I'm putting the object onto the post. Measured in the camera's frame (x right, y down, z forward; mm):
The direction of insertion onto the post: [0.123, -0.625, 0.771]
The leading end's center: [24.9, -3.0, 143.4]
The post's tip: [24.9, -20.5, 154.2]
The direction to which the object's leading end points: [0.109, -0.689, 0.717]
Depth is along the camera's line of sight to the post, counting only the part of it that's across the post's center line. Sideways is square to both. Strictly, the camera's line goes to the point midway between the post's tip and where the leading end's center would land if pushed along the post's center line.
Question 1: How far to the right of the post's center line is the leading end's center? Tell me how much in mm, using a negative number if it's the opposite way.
+1.6
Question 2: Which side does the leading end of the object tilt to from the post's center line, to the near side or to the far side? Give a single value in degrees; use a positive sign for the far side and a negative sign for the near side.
-4.9
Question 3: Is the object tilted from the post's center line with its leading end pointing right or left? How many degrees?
left, 0.3°
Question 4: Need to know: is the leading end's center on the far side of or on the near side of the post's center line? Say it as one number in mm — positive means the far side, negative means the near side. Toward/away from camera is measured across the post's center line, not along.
+7.1
